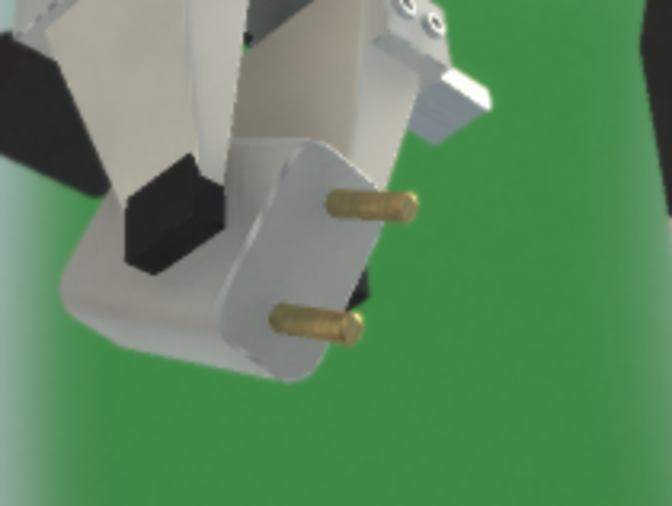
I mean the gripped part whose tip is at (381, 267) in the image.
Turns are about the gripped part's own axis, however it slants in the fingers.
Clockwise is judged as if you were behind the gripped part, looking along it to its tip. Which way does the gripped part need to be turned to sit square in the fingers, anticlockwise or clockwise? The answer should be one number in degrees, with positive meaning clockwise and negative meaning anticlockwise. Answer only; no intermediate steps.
9
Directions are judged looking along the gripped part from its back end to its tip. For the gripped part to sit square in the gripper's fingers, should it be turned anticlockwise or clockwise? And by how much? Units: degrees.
9° clockwise
